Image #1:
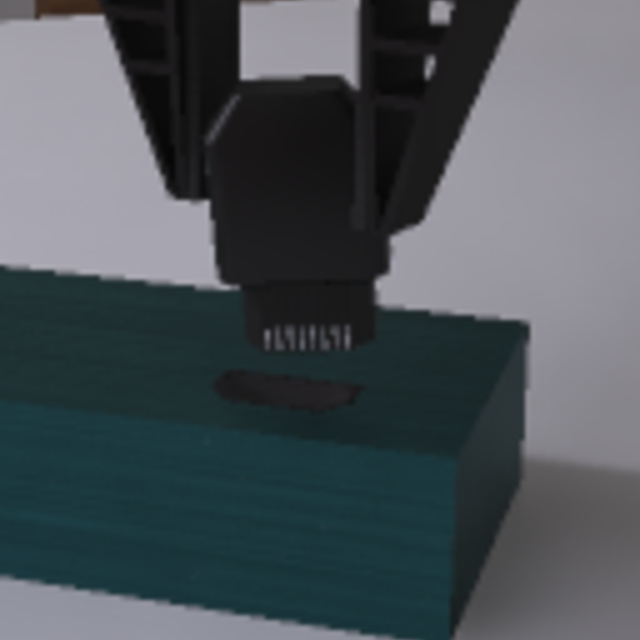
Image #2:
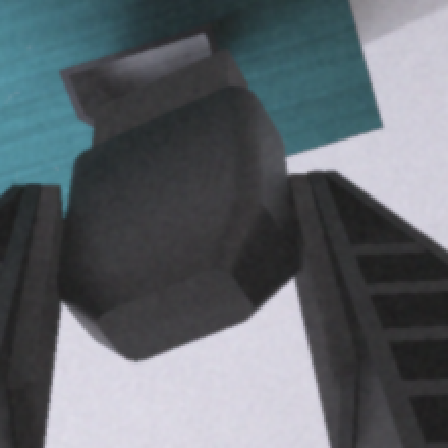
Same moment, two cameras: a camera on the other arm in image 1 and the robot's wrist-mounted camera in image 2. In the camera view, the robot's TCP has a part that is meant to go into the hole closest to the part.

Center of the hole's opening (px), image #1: (283, 391)
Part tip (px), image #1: (311, 338)
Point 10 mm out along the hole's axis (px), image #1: (284, 327)
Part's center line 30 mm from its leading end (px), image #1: (294, 144)
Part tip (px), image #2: (179, 106)
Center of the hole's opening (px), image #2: (148, 87)
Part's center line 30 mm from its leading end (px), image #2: (176, 258)
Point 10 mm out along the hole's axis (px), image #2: (148, 119)
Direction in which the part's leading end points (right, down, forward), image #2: [0.00, -0.55, 0.83]
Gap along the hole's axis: 9 mm
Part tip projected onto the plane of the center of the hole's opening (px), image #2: (177, 78)
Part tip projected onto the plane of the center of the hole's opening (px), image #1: (310, 394)

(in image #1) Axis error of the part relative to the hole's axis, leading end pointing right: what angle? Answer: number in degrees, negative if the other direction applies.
5.8

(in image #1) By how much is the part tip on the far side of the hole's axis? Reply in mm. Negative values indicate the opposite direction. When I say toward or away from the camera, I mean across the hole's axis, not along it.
-1

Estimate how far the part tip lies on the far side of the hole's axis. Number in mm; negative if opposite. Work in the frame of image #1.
-1

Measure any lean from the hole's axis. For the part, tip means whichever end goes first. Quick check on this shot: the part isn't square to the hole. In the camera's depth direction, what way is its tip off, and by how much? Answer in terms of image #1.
Away from the camera, 5.0°

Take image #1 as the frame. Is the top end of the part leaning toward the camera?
Yes

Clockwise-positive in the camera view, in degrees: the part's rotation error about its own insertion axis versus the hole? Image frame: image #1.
-10.6°

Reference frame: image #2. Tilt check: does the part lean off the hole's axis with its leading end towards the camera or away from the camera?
Towards
